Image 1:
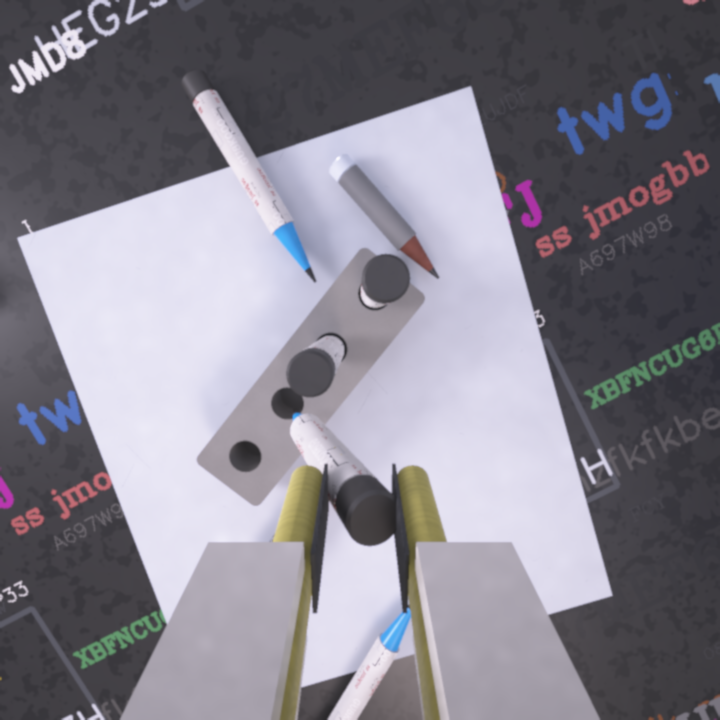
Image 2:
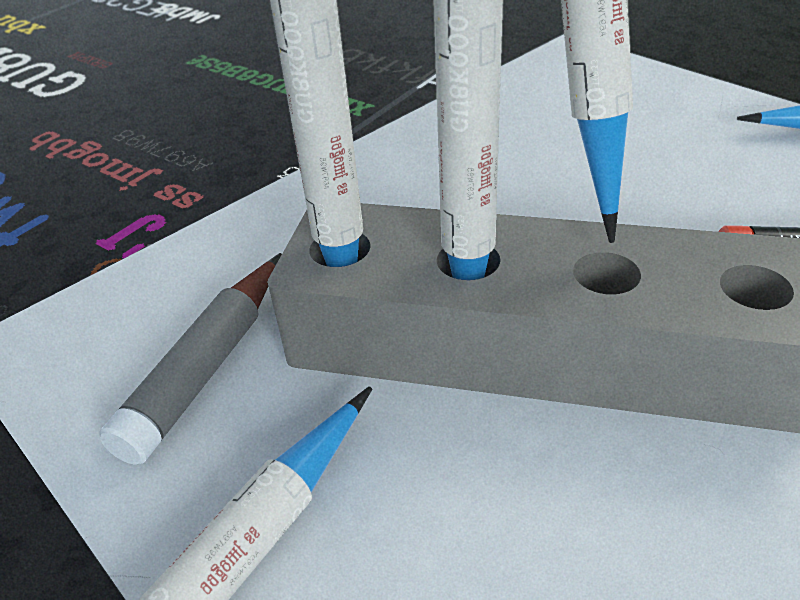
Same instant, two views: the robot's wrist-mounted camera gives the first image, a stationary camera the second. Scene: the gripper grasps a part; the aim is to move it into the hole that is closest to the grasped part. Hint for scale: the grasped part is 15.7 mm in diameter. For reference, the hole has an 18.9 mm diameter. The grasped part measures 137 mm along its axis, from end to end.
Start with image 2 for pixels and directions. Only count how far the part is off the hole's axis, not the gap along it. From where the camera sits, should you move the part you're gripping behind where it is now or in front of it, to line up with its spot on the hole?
In front

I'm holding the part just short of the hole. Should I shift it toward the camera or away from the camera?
I should shift it toward the camera.

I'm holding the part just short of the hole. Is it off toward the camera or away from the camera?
It's off away from the camera.

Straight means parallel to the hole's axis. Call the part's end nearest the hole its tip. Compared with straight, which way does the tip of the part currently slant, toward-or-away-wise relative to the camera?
Toward the camera

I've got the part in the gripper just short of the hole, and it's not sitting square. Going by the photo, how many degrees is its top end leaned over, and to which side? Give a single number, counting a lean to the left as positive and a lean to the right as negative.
12°

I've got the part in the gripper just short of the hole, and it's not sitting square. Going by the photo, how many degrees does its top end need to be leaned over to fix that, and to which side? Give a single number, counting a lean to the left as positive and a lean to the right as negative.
-12°

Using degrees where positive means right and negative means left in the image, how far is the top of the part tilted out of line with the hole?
-12°
